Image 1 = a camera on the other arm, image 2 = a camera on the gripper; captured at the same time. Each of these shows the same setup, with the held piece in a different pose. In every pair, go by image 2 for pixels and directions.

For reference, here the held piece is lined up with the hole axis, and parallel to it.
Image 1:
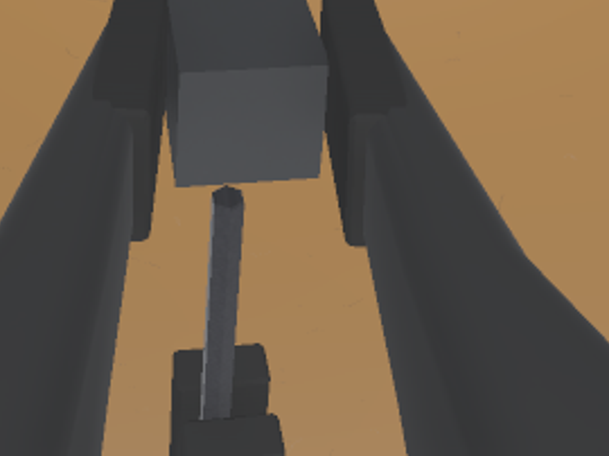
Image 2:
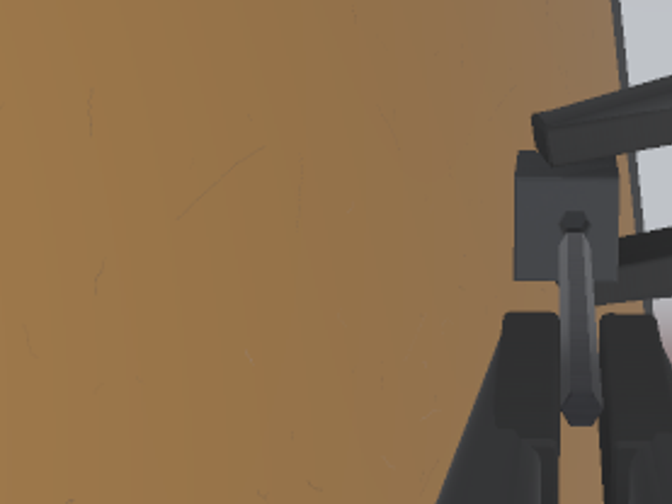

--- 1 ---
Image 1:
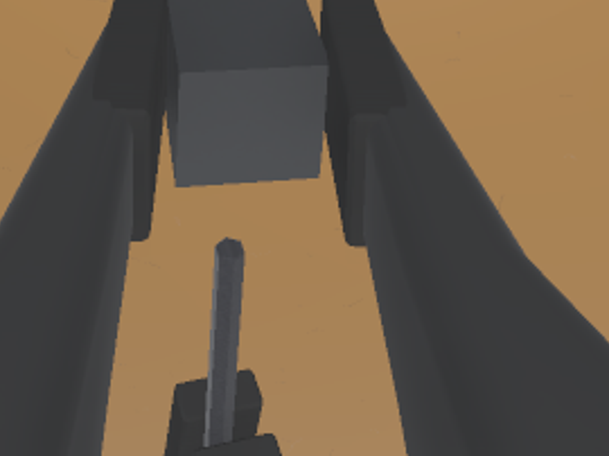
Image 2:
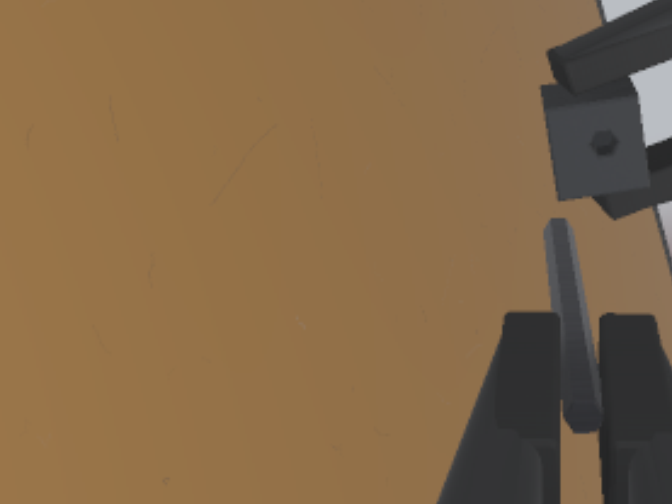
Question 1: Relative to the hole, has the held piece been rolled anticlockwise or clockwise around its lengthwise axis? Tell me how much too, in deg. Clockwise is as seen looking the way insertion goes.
Clockwise, 7°

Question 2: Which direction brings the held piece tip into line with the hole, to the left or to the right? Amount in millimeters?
Right, 10 mm

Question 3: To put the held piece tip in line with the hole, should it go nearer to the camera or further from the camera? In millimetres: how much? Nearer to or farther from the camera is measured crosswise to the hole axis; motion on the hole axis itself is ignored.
Nearer, 2 mm

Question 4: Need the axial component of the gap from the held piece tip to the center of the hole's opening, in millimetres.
29 mm

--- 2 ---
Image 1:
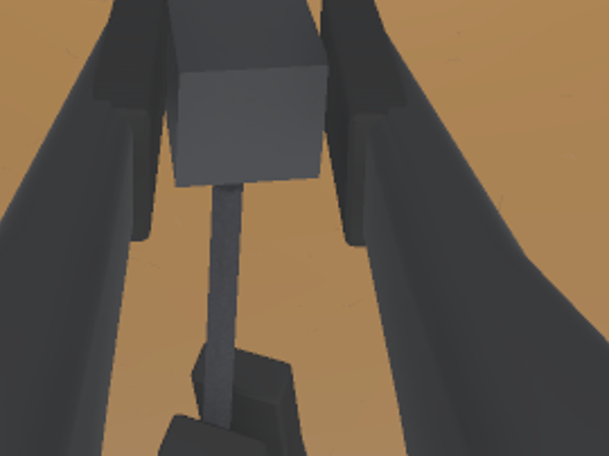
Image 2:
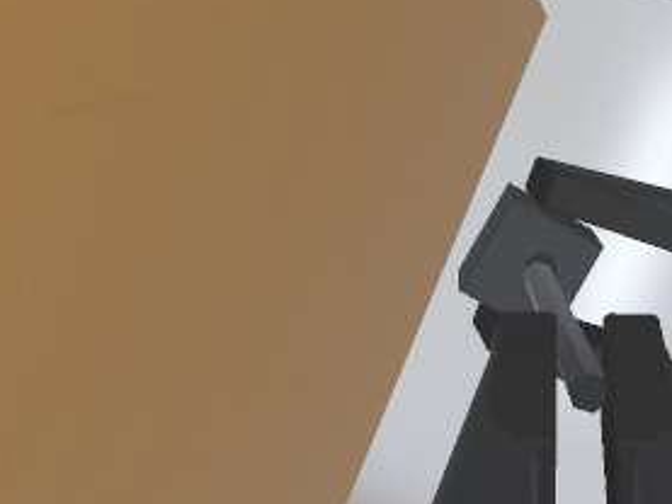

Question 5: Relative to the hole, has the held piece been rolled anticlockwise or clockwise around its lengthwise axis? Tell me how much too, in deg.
Anticlockwise, 11°

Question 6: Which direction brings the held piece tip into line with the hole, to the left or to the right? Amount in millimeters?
Right, 1 mm

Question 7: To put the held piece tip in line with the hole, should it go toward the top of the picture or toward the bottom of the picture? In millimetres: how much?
0 mm

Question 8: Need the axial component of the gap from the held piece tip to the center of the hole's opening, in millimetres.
7 mm

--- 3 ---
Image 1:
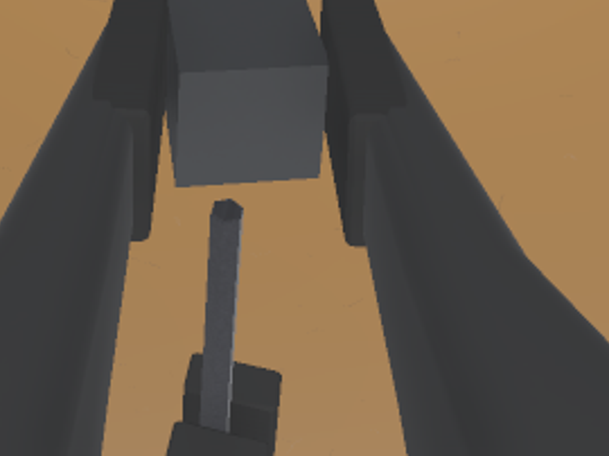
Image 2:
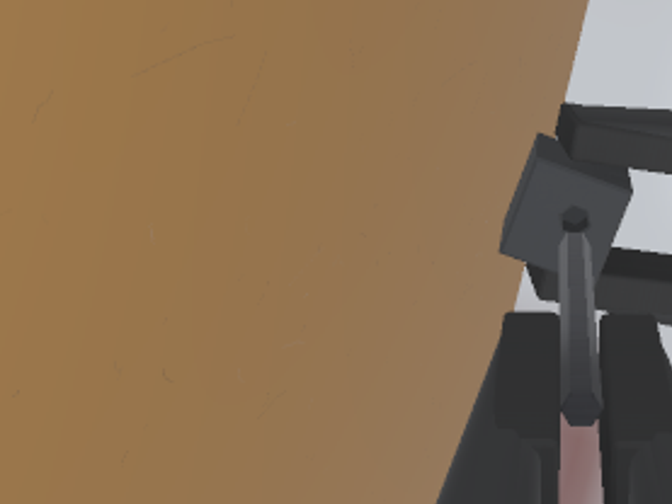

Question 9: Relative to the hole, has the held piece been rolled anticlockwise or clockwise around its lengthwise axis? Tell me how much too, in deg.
Anticlockwise, 21°

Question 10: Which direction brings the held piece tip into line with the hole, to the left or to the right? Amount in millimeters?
0 mm

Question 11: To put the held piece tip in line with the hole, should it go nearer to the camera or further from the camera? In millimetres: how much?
0 mm

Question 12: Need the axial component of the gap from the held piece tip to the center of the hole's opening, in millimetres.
11 mm

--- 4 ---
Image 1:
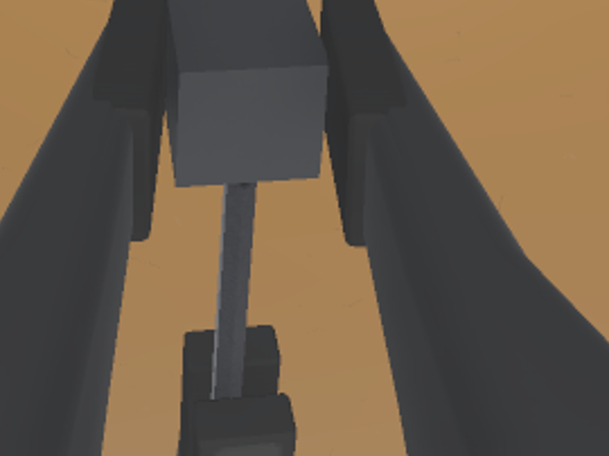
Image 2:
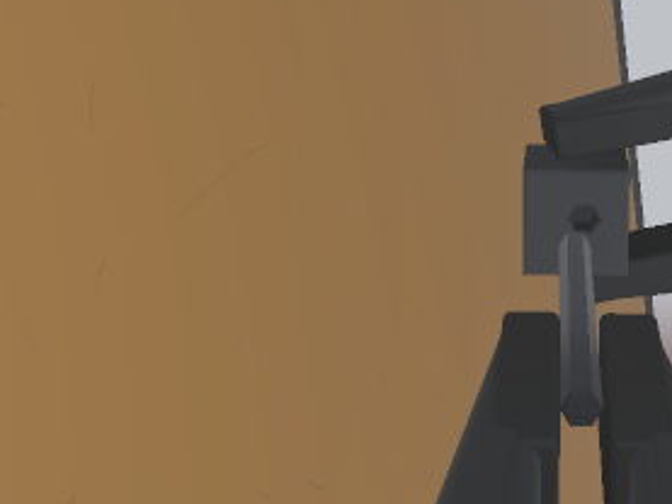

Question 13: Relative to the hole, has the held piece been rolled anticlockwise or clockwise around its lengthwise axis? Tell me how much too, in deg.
0°

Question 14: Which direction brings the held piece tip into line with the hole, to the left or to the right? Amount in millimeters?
Right, 2 mm

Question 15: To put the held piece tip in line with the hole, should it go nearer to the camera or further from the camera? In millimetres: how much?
Nearer, 2 mm

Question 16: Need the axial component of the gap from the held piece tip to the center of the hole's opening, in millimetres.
7 mm
